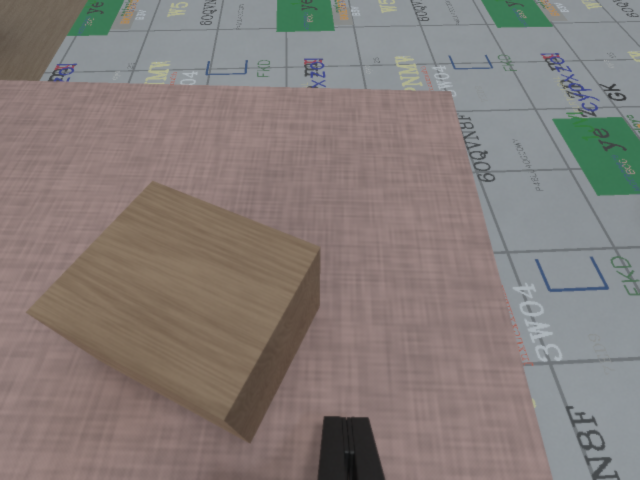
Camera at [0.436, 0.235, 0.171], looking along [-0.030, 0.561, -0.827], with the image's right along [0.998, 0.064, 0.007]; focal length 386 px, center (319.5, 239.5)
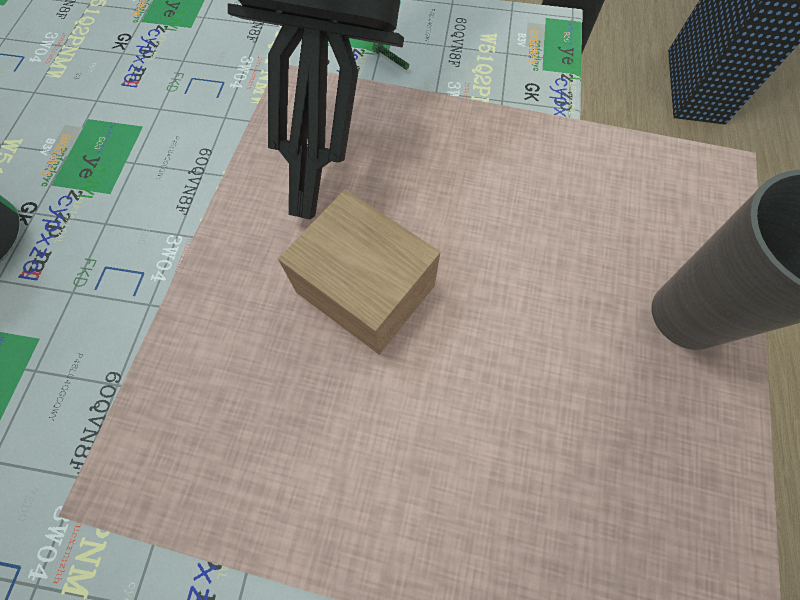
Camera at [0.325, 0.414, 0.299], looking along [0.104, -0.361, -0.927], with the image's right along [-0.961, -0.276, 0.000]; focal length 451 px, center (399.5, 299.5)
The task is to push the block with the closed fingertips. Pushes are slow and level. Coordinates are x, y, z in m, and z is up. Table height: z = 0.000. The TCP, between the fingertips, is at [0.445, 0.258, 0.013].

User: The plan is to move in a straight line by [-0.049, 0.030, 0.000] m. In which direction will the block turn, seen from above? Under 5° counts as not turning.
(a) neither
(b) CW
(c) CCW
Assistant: a
